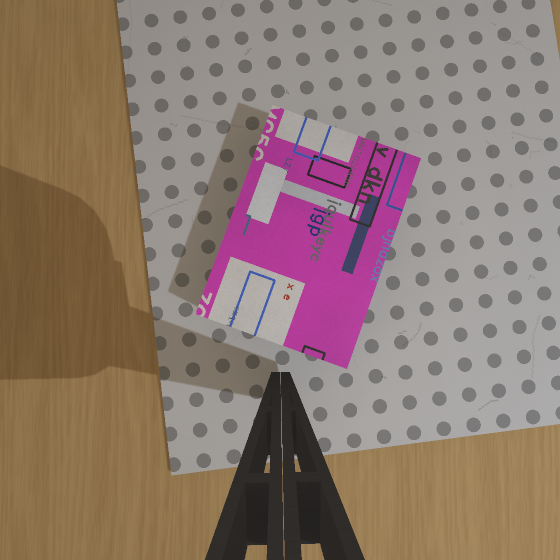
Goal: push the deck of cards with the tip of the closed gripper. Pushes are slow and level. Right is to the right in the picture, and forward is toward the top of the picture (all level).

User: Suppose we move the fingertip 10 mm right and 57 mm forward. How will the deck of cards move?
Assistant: It slides along with almost no turn.

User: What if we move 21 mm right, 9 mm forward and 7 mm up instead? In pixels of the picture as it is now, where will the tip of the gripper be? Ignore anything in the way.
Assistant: (332, 371)
